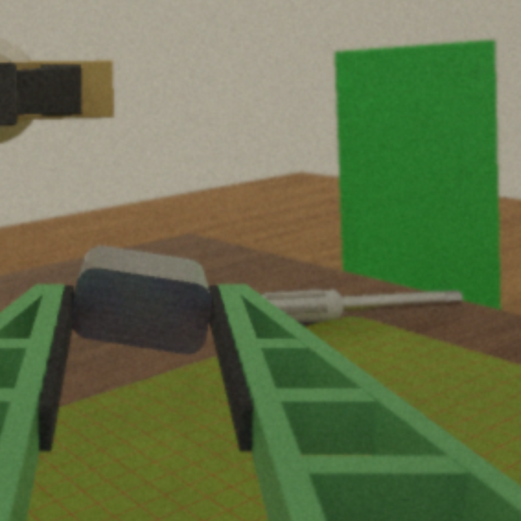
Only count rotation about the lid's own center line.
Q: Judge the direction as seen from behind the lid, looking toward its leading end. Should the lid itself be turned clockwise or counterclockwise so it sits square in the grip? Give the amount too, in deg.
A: counterclockwise, 9°

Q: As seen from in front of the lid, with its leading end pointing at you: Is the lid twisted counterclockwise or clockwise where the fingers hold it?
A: counterclockwise

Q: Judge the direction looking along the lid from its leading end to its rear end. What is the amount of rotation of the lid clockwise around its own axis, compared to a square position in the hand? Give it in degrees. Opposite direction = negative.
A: -9

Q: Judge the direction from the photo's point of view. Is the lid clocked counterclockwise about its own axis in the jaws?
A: no

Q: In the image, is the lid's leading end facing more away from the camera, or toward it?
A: away
